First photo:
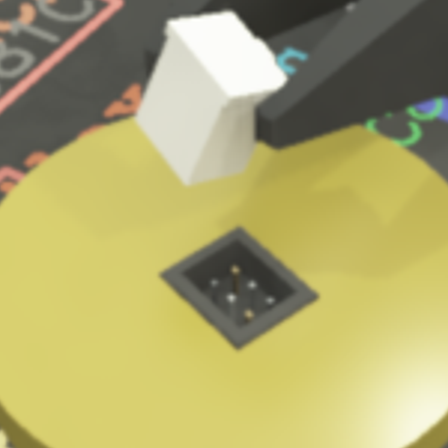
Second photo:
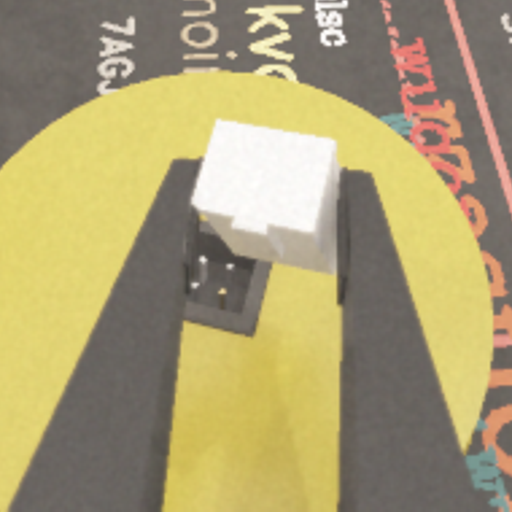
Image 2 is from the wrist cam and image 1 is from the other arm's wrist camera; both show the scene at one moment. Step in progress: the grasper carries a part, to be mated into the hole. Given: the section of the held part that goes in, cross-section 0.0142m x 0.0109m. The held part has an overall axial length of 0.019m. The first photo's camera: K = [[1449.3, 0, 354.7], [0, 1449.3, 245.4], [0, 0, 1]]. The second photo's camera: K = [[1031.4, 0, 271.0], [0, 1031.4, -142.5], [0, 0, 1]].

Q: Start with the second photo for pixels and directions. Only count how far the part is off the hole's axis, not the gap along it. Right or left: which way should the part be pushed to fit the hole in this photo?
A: It should be pushed to the left.

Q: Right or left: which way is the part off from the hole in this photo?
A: It's off to the right.

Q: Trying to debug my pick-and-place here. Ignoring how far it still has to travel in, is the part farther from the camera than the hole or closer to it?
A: Closer

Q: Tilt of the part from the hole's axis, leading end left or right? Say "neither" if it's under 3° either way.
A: Right

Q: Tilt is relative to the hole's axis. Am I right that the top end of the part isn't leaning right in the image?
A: Yes

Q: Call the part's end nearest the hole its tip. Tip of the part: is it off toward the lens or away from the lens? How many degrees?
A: Away from the lens, 15°

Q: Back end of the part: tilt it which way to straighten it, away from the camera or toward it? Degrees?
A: Away from the camera, 15°

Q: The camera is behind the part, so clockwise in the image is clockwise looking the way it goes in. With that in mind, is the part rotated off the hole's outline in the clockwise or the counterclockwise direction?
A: It's rotated off in the clockwise direction.

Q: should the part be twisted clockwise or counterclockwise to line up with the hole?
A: counterclockwise

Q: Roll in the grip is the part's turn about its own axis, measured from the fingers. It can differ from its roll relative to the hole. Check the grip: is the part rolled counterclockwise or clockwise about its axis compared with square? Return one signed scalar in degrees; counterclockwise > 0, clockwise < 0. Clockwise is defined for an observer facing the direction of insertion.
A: -12
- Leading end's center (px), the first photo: (188, 147)
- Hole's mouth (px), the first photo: (238, 282)
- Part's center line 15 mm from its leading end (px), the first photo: (222, 72)
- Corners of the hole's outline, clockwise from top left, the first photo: (180, 272), (237, 238), (298, 291), (240, 328)
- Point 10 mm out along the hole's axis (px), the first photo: (237, 237)
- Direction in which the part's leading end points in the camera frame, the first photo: [-0.39, 0.67, 0.63]
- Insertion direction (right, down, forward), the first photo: [-0.04, 0.68, 0.73]
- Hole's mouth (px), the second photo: (203, 267)
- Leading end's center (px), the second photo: (294, 225)
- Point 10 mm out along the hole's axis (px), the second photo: (203, 228)
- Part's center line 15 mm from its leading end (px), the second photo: (269, 184)
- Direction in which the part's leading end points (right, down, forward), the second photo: [0.22, 0.61, 0.76]
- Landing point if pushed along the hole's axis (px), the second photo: (287, 297)
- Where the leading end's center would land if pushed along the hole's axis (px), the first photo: (193, 230)
